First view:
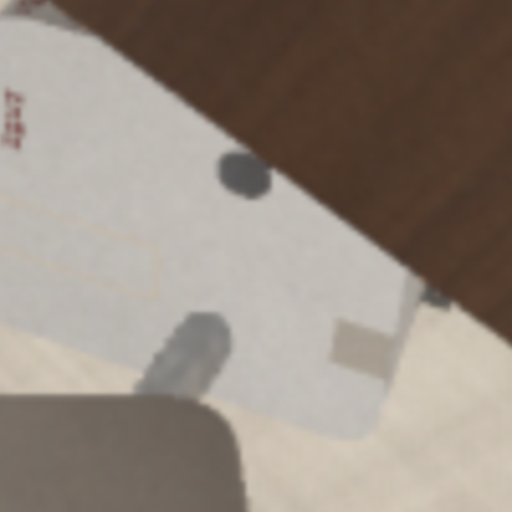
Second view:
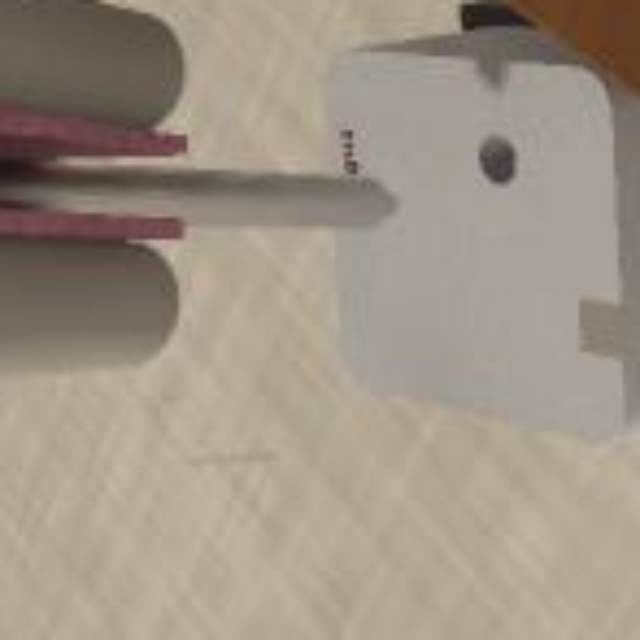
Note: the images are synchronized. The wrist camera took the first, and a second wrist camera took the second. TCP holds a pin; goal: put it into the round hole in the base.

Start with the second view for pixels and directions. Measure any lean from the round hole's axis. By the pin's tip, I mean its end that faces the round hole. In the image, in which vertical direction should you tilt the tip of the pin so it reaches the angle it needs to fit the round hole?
Up

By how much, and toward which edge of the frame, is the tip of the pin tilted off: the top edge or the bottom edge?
13° toward the bottom edge

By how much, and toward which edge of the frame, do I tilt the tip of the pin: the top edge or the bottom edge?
13° toward the top edge

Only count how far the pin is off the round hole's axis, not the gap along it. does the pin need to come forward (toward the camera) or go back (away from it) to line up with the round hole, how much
back, 2.2 mm

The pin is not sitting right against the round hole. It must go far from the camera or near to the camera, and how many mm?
Far from the camera, by 2.2 mm.

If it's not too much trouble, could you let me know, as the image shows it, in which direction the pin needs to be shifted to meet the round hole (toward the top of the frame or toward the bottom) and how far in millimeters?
Toward the top of the frame, 1.4 mm

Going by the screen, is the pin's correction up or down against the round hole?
The correction is up on the screen.

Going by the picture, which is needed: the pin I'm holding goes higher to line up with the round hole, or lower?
higher
